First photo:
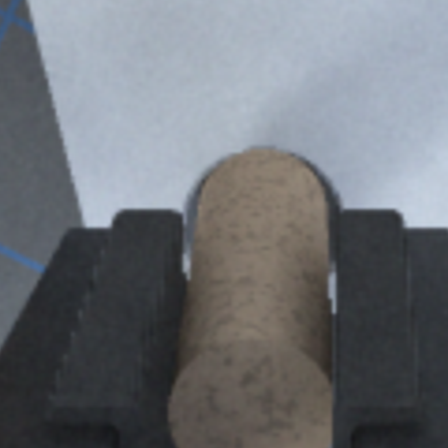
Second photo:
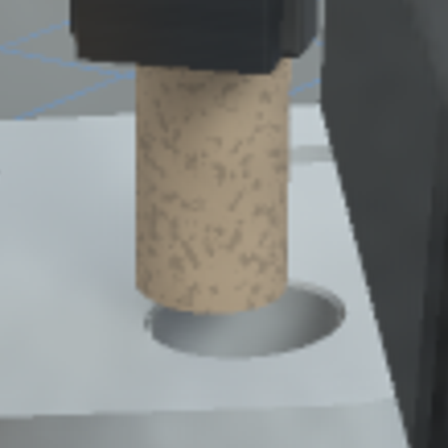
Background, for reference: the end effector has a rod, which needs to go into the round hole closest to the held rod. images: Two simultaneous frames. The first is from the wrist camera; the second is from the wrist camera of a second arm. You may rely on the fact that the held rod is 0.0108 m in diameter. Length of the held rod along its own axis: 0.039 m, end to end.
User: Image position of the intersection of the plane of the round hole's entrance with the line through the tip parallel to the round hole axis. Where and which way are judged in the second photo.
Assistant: (213, 314)
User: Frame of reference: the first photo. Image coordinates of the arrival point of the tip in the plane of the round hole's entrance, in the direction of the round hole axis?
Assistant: (264, 202)
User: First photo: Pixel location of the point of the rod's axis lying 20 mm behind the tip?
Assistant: (258, 301)
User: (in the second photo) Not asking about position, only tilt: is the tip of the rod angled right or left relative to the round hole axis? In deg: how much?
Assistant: Left, 5 deg
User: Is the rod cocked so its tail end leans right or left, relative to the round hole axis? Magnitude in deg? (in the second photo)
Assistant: Right, 5 deg
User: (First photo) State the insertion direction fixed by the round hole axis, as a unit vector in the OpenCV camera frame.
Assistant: [0.00, -0.33, 0.94]
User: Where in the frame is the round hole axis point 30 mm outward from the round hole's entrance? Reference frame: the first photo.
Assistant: (246, 346)
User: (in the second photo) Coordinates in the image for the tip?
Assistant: (210, 283)
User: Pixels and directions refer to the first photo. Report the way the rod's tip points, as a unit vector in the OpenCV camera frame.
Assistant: [-0.02, -0.41, 0.91]
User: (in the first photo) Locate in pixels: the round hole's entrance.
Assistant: (263, 228)
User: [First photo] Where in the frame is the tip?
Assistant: (262, 210)
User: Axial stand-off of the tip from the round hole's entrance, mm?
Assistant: 2.4 mm
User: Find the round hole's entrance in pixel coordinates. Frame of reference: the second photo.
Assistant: (244, 316)
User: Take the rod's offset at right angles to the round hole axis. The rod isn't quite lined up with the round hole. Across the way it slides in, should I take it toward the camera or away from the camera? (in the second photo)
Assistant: toward
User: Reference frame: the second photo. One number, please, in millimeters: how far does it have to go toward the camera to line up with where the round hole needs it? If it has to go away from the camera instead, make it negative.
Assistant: +0.7 mm
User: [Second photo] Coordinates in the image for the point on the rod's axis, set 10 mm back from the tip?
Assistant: (212, 151)
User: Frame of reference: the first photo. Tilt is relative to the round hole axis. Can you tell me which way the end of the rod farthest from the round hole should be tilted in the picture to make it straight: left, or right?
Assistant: Left
